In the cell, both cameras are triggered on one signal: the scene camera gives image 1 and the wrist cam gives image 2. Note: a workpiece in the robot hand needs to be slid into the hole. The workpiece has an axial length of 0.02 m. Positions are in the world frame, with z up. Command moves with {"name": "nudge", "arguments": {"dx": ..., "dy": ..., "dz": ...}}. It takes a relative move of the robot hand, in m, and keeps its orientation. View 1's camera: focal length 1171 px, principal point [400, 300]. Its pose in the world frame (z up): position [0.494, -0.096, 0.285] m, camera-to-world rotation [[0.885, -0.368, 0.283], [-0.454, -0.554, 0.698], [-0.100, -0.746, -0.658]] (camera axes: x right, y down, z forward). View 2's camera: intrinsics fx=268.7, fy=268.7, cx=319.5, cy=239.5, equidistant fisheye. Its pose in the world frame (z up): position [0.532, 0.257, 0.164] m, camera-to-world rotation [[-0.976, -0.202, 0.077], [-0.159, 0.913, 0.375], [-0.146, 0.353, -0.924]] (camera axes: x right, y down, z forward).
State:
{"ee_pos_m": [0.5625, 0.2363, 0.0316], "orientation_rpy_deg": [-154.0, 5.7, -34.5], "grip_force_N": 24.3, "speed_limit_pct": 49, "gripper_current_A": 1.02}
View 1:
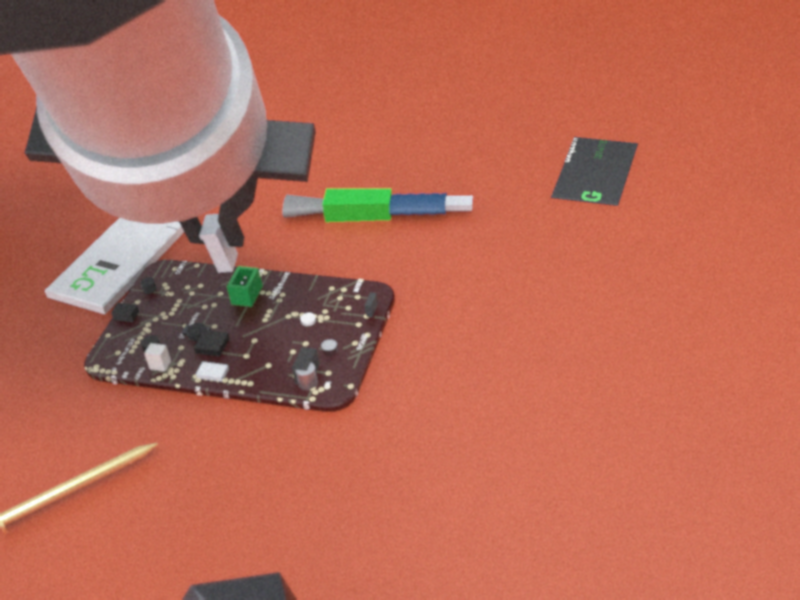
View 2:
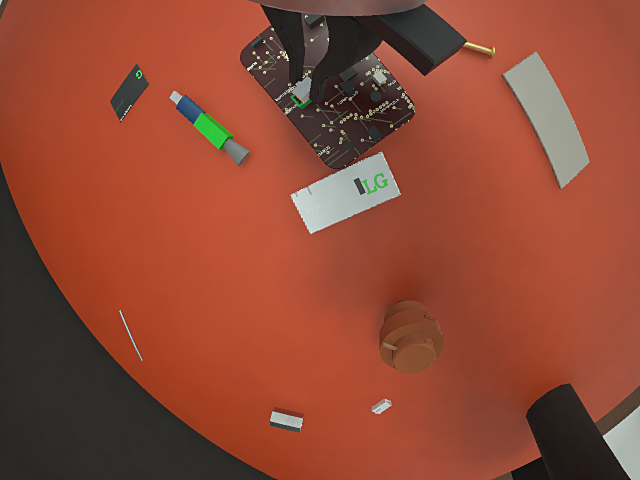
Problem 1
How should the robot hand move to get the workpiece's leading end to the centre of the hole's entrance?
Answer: {"name": "nudge", "arguments": {"dx": 0.0039, "dy": -0.0003, "dz": -0.0081}}
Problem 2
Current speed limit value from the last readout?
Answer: 49%
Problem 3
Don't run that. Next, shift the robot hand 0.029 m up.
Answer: {"name": "nudge", "arguments": {"dx": 0.0000, "dy": 0.0000, "dz": 0.0290}}
